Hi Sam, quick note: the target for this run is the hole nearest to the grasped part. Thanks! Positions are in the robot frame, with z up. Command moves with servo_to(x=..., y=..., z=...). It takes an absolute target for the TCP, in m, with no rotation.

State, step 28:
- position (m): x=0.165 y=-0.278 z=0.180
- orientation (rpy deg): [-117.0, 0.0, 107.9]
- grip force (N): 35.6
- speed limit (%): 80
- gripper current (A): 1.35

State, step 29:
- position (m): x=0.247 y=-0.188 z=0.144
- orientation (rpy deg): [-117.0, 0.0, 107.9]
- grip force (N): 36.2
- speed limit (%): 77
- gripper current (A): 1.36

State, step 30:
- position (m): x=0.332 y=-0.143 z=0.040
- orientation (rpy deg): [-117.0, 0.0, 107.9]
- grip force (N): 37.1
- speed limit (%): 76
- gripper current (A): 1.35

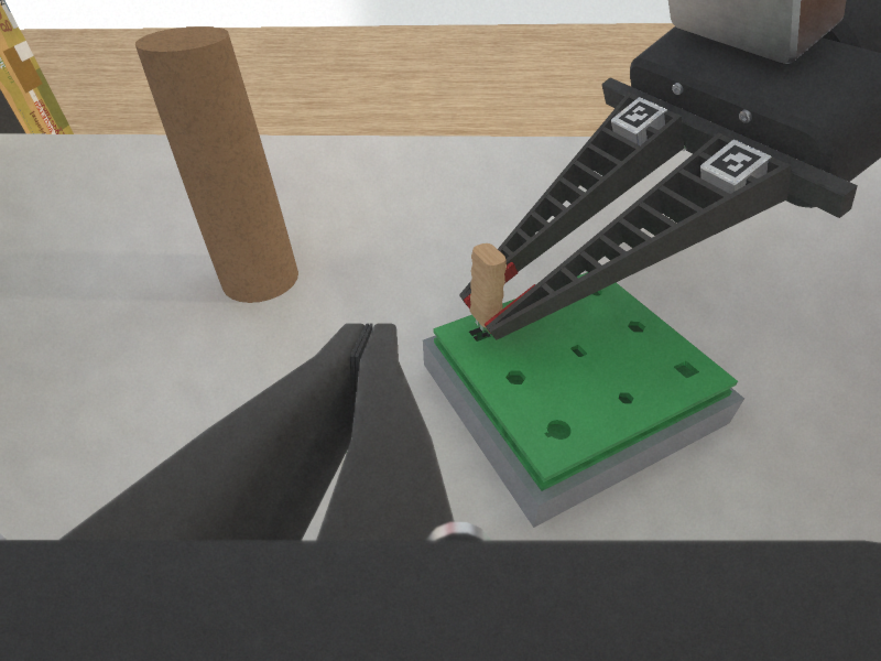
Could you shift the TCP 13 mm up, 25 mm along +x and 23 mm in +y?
servo_to(x=0.357, y=-0.120, z=0.053)

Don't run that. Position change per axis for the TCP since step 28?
x=0.167 y=0.135 z=-0.140

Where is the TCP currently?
x=0.332 y=-0.143 z=0.040

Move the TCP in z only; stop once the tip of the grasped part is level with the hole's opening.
servo_to(x=0.332, y=-0.143, z=0.034)
